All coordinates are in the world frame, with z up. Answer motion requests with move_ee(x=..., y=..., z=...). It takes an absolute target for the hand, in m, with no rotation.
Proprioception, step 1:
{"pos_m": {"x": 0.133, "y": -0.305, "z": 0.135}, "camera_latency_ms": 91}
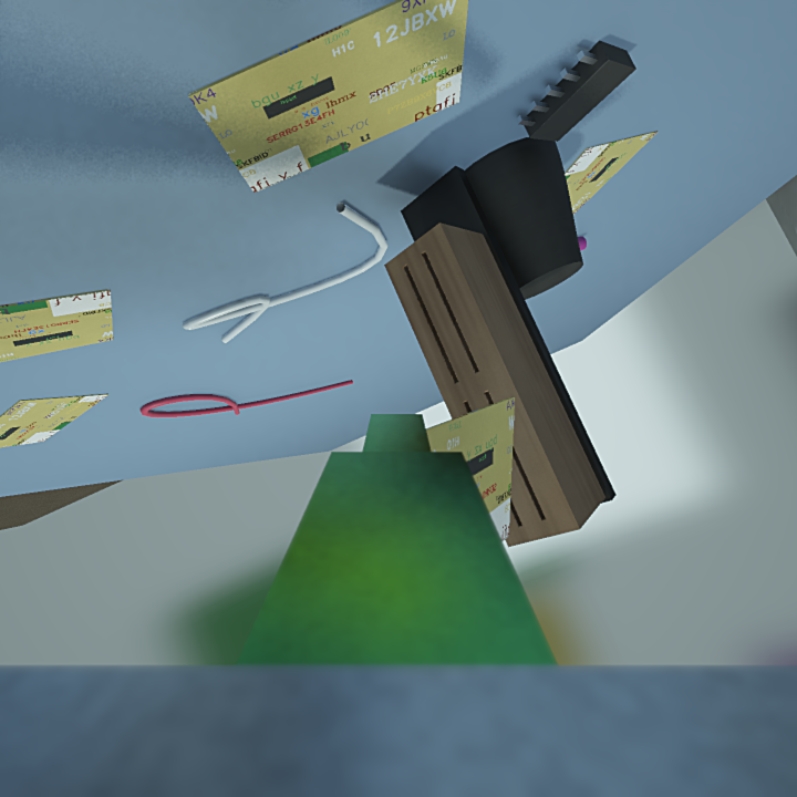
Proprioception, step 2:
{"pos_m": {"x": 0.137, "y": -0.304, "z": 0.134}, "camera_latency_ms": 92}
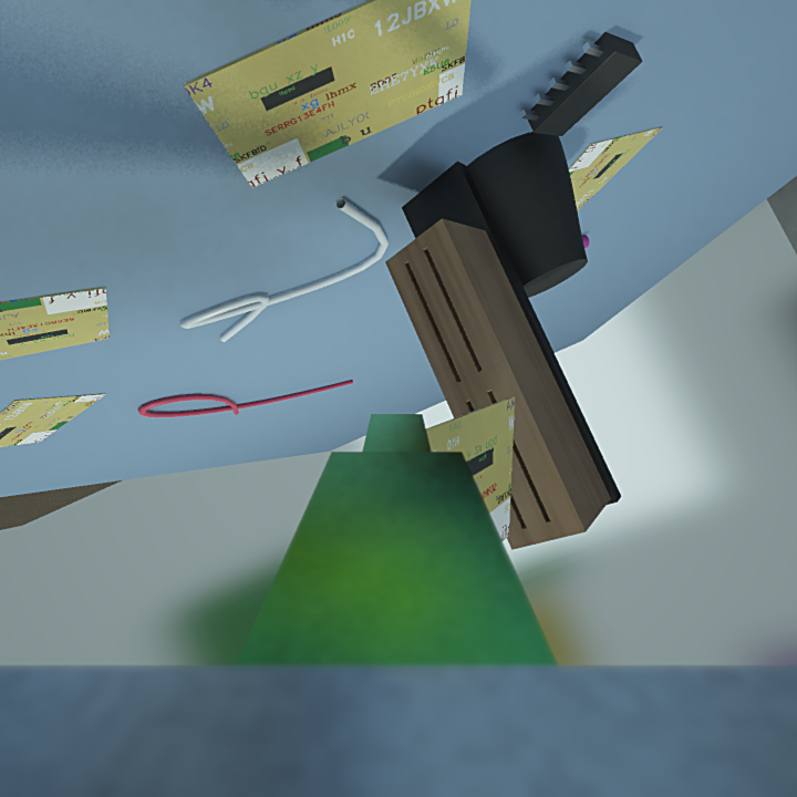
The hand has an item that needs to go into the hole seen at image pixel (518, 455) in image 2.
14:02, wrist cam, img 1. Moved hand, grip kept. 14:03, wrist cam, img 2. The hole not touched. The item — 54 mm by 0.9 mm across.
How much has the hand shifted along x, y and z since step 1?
{"x": 0.004, "y": 0.001, "z": -0.001}

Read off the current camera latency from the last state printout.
92 ms

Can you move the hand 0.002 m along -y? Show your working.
Now at {"x": 0.137, "y": -0.304, "z": 0.134}
Move by {"x": 0.000, "y": -0.002, "z": 0.000}
x: 0.137 + 0.000 = 0.137
y: -0.304 - 0.002 = -0.306
z: 0.134 + 0.000 = 0.134
Answer: move_ee(x=0.137, y=-0.306, z=0.134)
